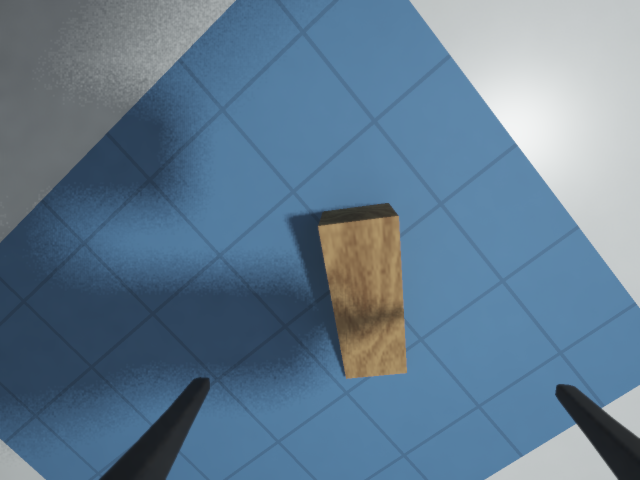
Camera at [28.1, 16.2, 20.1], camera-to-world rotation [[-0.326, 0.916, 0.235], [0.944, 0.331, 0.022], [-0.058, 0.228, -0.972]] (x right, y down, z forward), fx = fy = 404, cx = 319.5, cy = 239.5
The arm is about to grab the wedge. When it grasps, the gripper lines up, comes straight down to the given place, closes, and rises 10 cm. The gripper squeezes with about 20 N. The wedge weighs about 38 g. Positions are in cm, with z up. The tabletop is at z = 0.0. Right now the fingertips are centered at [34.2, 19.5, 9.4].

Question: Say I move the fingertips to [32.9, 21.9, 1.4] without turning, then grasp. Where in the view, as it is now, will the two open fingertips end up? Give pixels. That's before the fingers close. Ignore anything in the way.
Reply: [318, 281] and [530, 282]

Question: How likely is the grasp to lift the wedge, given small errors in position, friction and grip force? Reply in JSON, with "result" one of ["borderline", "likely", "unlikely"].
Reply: {"result": "likely"}
